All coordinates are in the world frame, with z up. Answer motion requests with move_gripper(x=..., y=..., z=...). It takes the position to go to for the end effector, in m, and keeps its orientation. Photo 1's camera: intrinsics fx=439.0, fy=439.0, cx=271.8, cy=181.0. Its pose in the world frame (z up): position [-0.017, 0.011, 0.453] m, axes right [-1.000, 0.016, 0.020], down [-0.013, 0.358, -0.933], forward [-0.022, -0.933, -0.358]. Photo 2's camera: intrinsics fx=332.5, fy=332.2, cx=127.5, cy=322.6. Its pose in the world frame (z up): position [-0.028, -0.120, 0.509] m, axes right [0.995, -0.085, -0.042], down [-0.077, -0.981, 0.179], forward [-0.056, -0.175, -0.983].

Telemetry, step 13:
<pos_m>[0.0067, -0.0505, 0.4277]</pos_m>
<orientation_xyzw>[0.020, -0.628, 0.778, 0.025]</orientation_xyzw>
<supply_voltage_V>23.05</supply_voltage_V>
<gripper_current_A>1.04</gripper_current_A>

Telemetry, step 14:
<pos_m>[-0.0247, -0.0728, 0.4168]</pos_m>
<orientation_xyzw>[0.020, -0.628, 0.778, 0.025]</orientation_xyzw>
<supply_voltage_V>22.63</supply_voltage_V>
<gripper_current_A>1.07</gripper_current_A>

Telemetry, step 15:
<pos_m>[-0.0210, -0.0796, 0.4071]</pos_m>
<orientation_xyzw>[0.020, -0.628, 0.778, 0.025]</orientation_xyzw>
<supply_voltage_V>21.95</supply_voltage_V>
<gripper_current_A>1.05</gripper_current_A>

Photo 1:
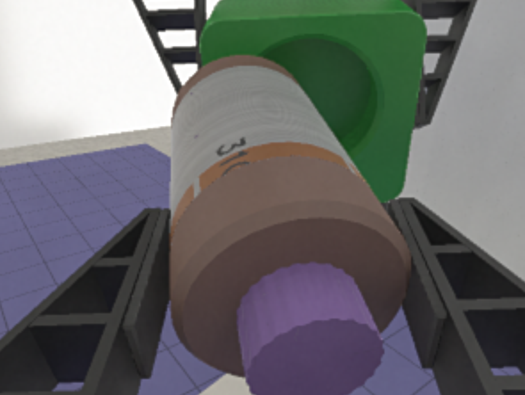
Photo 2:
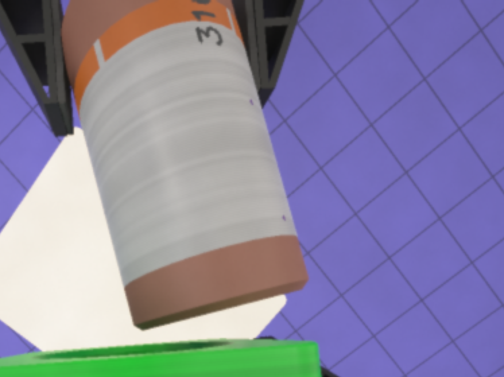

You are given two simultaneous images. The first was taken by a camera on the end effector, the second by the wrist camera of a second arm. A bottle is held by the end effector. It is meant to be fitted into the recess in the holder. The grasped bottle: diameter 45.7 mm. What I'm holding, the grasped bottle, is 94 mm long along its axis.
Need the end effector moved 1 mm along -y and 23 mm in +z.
move_gripper(x=-0.0210, y=-0.0806, z=0.4301)
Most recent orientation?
[0.020, -0.628, 0.778, 0.025]
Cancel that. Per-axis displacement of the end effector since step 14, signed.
[0.0037, -0.0068, -0.0097]
